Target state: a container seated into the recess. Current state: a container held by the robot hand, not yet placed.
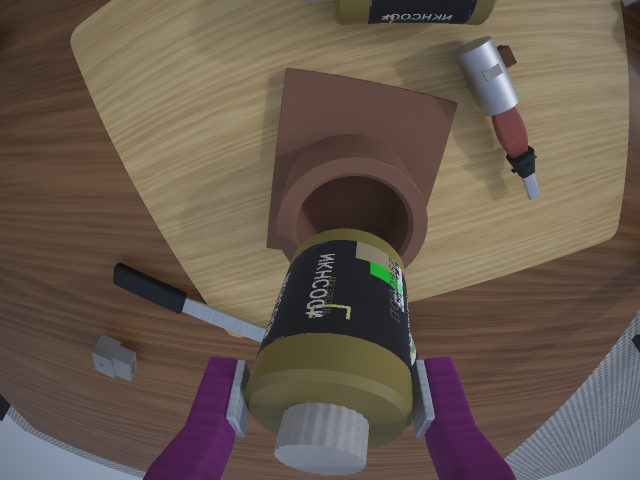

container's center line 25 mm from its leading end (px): (341, 318)
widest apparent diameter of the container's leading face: 104 px
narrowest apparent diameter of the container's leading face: 81 px
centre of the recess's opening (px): (353, 231)
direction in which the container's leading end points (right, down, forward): [0.15, -0.54, 0.83]
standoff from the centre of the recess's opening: 21 mm
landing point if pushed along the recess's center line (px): (345, 247)
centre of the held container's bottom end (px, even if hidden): (347, 275)
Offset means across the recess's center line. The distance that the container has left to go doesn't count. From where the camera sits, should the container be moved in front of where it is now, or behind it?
in front
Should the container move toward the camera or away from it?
toward
